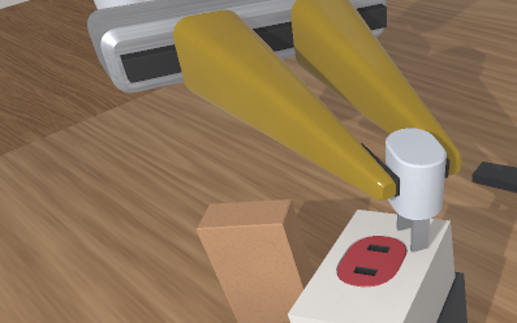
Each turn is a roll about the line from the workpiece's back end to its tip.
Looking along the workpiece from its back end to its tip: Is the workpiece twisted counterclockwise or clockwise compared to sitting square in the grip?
clockwise

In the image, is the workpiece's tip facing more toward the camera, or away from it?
away
